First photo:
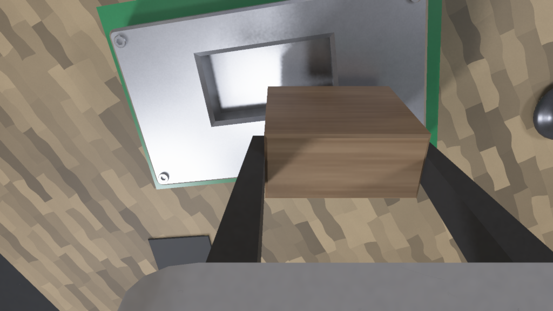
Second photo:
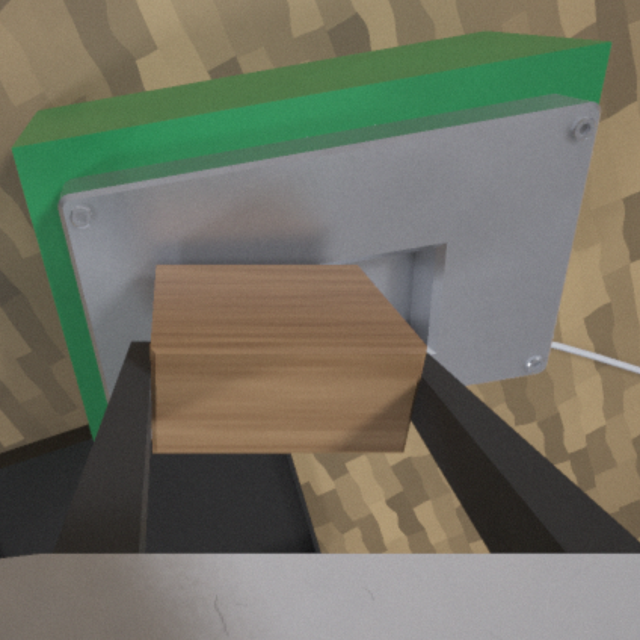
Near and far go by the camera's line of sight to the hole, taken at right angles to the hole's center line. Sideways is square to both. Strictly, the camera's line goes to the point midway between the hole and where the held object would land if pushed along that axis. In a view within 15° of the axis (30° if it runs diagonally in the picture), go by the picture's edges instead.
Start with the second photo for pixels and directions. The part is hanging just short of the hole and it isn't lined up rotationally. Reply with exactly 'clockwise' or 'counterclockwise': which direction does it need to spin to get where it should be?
counterclockwise

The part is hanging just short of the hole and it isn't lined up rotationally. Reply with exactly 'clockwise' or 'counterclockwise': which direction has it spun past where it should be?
clockwise

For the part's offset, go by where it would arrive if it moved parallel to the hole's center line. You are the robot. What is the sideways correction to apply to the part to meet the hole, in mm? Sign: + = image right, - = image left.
+17.1 mm

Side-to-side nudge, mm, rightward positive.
17.1 mm

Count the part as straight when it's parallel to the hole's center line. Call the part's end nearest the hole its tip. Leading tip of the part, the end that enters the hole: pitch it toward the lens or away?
Toward the lens

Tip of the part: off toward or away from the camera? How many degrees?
Away, 5°

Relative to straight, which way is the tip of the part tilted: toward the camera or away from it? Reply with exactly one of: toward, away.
away

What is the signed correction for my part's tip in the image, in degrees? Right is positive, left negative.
-2°

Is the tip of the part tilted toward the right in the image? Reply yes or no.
yes

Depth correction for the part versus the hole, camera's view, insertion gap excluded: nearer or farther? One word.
farther

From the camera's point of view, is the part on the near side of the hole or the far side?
The near side.

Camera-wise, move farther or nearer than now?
Farther
